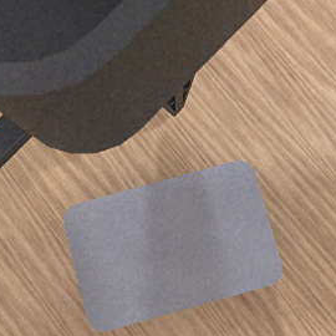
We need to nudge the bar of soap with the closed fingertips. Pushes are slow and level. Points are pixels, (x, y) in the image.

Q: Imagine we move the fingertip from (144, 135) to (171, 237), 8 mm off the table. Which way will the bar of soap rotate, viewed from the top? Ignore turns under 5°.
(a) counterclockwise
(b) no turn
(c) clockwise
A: b
